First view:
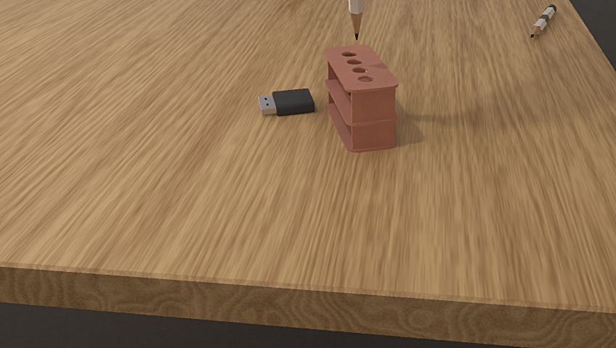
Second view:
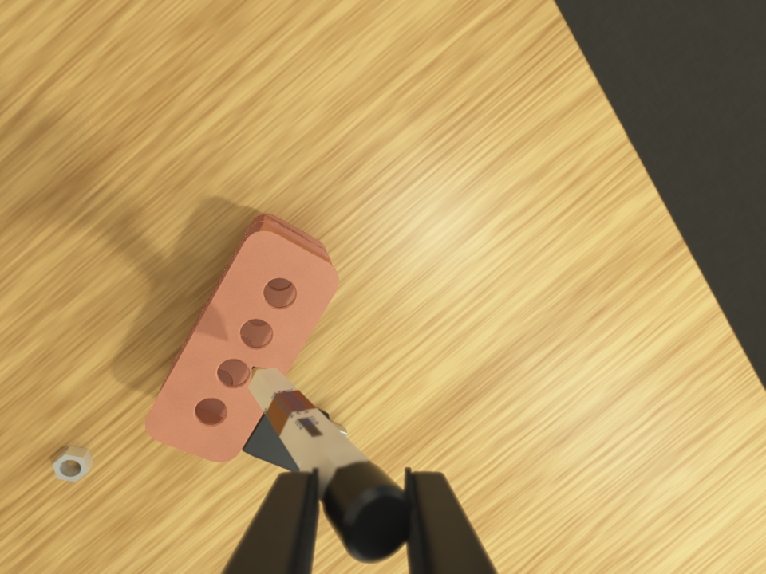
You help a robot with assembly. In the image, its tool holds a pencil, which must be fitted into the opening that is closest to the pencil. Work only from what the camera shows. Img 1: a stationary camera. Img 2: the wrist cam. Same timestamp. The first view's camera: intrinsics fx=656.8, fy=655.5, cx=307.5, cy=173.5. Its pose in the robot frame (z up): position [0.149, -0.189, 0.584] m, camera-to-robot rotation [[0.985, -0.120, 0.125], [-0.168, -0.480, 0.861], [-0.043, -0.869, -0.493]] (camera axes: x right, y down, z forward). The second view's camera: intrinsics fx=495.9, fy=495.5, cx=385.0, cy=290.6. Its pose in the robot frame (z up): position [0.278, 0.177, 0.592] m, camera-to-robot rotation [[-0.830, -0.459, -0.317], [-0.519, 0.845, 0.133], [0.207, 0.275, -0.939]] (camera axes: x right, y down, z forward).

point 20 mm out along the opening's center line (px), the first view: [360, 42]
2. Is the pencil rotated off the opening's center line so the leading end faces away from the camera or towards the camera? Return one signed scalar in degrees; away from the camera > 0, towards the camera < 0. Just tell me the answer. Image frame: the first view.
17
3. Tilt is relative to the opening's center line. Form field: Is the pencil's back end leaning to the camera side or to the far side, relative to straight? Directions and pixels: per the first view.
The back end leans 17° to the camera side.
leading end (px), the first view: [356, 39]
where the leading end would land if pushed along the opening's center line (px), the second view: [256, 343]
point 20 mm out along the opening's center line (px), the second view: [253, 356]
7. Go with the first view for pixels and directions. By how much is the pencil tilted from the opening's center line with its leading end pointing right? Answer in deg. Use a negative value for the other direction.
0
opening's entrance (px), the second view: [255, 334]
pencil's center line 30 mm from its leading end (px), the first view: [356, 1]
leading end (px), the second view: [253, 367]
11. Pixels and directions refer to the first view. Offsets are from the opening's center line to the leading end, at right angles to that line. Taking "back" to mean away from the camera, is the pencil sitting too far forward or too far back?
too far back
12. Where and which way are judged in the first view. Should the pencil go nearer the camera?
Yes
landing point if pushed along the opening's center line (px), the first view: [356, 68]
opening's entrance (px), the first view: [360, 69]
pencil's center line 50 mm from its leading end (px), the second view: [288, 410]
